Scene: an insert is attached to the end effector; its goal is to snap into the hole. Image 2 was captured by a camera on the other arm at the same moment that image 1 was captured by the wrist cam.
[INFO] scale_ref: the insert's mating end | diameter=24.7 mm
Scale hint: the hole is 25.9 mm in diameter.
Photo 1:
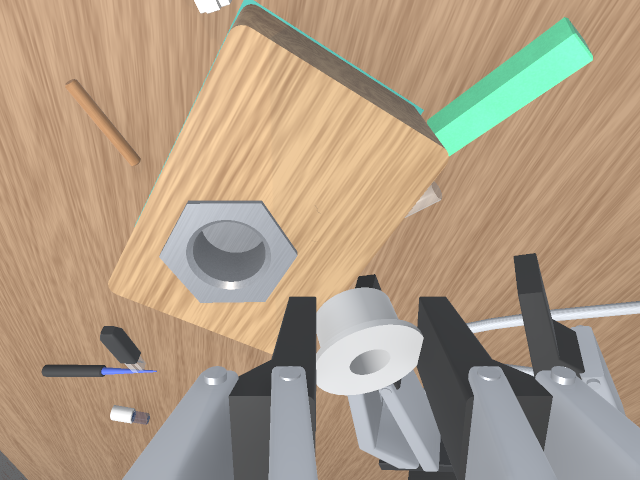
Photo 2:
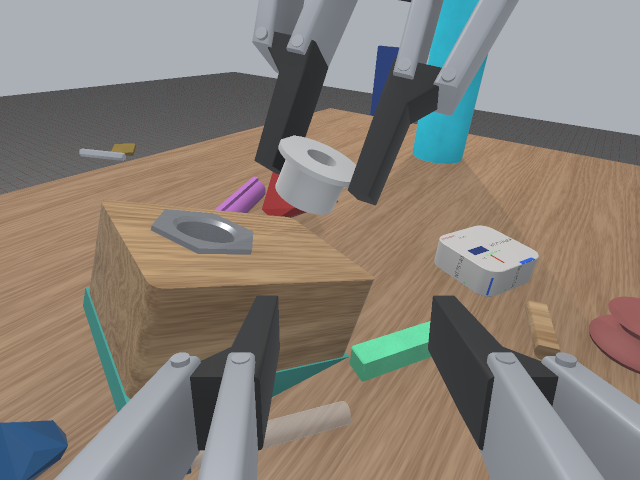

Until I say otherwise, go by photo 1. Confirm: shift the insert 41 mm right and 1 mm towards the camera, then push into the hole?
No. That move goes the wrong way. Tilt the insert's rear end 10 degrees left and 10 degrees towards the camera, pivoting on its leading end. Shift the insert 41 mm left and 1 mm towards the camera. Then push it straight in.
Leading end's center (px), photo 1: [352, 315]
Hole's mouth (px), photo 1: [228, 256]
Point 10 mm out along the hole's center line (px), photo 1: [226, 272]
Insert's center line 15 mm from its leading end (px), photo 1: [367, 355]
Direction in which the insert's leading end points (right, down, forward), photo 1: [-0.23, -0.66, 0.71]
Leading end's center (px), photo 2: [304, 196]
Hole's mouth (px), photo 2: [207, 228]
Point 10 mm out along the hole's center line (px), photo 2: [211, 208]
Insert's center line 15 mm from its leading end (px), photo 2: [319, 163]
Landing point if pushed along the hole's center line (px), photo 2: [283, 265]
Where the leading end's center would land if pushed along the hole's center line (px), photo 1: [342, 257]
